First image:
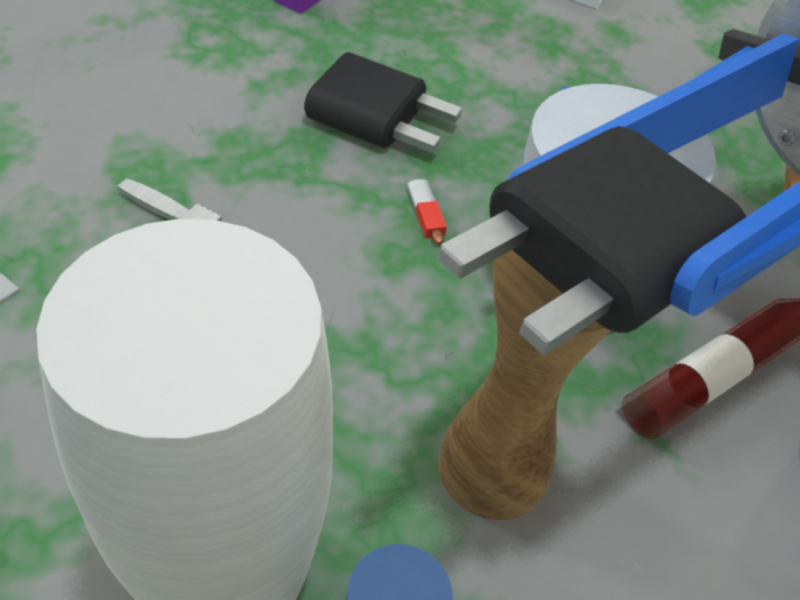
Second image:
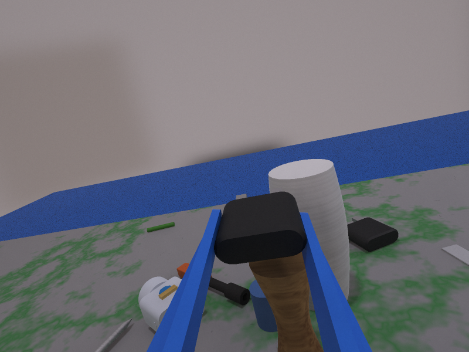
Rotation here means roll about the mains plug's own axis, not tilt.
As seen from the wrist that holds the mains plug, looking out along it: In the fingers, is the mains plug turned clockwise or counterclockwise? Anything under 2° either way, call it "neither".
counterclockwise
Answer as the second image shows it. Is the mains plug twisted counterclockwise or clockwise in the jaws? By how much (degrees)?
counterclockwise, 13°
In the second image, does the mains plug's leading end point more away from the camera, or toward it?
away
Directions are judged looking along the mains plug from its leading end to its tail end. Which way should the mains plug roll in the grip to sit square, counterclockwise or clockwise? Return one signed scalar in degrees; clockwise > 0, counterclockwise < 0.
-13
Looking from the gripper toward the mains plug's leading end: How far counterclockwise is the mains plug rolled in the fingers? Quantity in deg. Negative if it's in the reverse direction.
13
